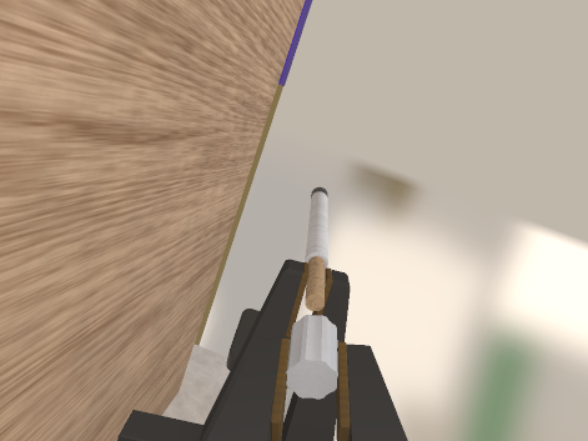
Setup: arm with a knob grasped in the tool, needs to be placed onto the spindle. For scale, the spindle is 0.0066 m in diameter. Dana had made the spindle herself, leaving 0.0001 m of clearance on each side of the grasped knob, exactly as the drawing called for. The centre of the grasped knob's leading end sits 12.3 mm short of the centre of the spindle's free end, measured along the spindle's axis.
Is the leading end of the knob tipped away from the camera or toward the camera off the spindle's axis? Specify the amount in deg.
toward, 1.9°
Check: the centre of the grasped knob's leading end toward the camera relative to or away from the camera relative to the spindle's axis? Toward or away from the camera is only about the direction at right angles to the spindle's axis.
away
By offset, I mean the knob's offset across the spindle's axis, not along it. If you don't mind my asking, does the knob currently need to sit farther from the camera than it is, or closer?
closer
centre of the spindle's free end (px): (314, 302)
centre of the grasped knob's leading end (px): (314, 332)
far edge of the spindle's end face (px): (314, 311)
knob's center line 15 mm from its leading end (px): (312, 367)
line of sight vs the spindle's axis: 32.9°
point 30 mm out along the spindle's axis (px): (312, 365)
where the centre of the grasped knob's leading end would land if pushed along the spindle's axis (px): (315, 309)
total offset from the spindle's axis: 2.7 mm
